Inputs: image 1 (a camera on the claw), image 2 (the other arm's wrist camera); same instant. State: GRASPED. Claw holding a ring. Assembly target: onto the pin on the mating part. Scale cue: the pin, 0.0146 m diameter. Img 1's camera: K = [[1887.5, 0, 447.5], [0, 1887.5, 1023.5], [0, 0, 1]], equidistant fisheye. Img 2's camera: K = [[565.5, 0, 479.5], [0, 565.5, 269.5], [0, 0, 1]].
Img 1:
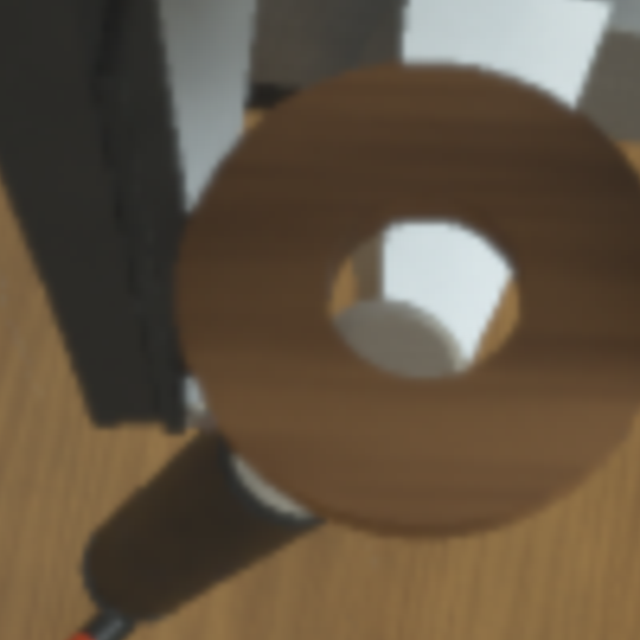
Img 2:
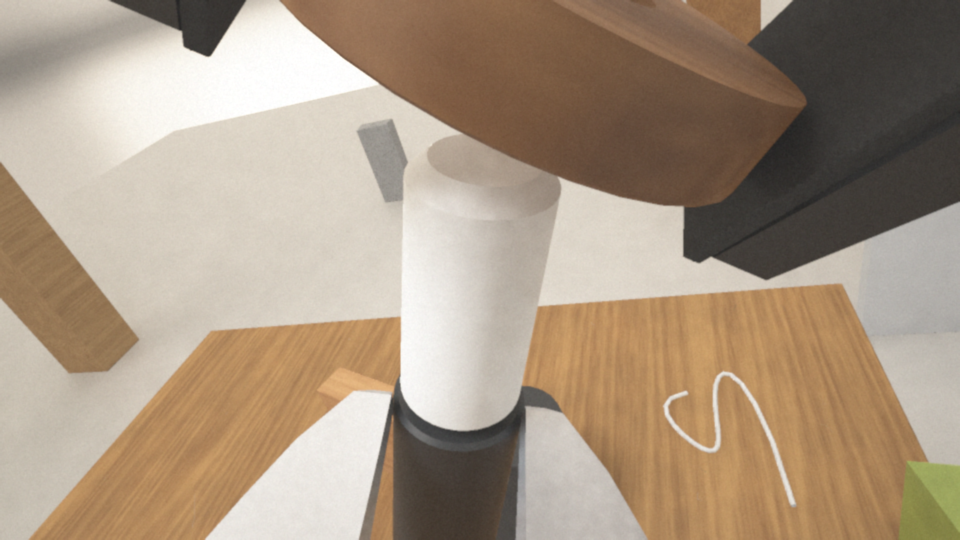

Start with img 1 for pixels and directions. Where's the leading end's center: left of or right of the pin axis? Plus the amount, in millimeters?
left, 1.2 mm
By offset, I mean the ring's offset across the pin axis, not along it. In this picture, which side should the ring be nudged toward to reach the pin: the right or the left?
It should be nudged toward the right.
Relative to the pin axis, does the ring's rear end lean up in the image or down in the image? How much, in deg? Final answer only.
up, 0.7°
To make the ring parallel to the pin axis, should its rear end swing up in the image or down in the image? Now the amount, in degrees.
down, 0.7°
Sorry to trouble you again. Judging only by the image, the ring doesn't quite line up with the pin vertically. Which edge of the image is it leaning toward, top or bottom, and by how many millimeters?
Top, 2.7 mm
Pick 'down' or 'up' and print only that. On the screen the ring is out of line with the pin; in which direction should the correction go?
down
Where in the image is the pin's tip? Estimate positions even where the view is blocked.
(397, 373)
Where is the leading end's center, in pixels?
(424, 310)
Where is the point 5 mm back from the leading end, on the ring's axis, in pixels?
(424, 291)
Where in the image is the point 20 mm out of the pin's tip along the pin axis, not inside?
(482, 313)
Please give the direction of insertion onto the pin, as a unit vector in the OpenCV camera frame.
[-0.34, -0.09, 0.94]
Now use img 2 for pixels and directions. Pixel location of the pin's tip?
(485, 158)
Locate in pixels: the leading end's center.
(514, 48)
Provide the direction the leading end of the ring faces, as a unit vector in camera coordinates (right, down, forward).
[-0.42, 0.71, 0.57]
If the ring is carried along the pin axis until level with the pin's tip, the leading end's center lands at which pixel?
(498, 173)
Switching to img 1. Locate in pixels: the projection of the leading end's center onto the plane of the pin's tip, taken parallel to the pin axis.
(384, 342)
